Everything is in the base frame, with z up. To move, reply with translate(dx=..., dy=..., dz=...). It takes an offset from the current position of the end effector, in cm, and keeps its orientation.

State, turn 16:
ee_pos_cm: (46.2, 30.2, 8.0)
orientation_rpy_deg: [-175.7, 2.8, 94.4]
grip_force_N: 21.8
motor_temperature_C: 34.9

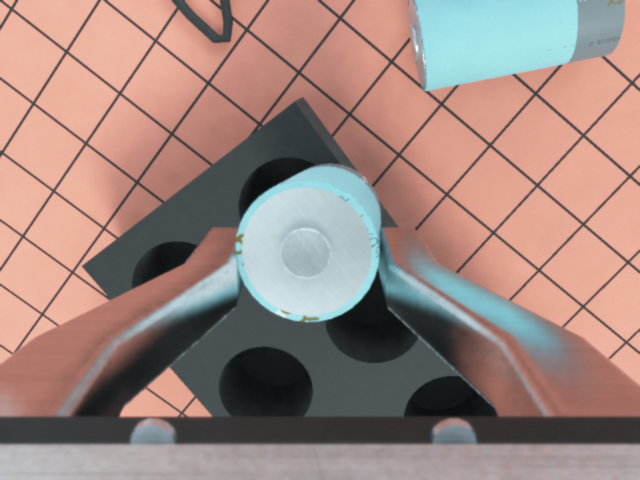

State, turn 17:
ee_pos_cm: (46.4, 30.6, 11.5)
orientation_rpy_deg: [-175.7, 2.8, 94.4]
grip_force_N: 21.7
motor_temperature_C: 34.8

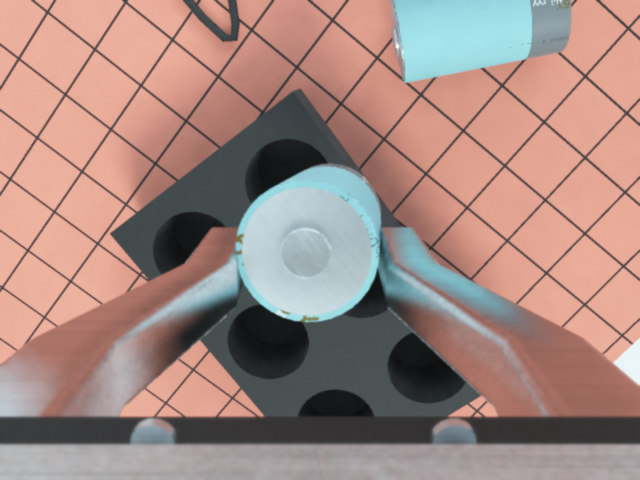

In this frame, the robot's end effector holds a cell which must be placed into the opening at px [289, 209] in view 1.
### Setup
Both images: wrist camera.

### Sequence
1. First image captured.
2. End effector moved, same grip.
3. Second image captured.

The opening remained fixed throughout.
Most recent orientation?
[-175.7, 2.8, 94.4]
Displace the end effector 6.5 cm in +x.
translate(dx=6.5, dy=0.0, dz=0.0)
